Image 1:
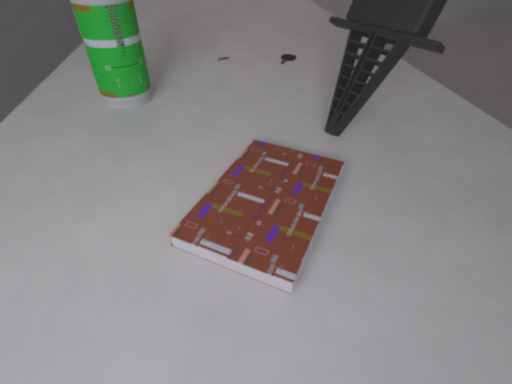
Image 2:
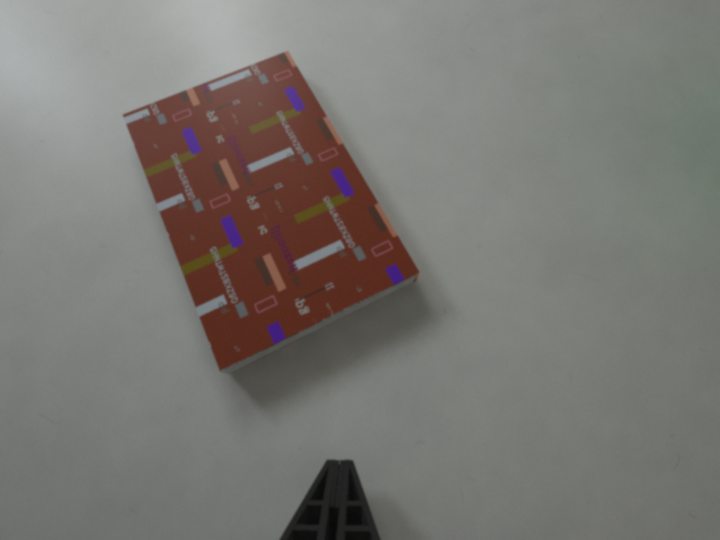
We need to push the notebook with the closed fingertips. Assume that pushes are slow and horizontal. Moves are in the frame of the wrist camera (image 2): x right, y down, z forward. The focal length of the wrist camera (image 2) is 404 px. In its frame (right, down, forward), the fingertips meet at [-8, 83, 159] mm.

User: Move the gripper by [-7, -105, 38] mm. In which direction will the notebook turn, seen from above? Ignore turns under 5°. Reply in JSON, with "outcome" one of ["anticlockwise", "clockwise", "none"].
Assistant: {"outcome": "anticlockwise"}
